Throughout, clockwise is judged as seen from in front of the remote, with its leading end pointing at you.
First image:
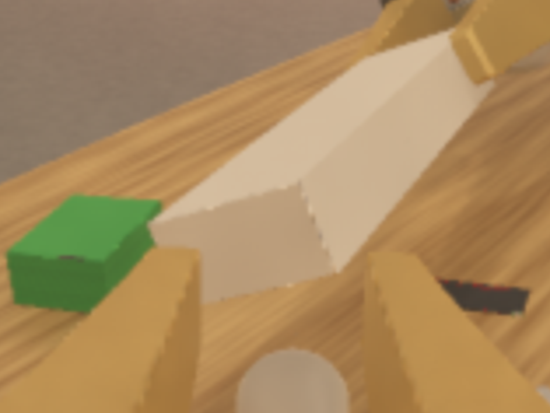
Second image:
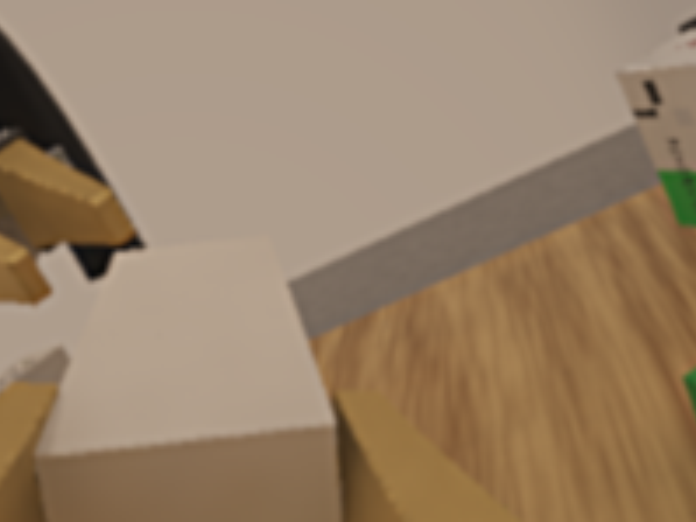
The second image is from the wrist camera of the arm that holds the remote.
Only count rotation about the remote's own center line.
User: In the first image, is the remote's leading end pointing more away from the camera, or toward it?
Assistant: Toward

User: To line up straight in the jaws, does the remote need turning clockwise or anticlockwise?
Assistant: Anticlockwise

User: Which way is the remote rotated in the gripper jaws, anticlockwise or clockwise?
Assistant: Clockwise
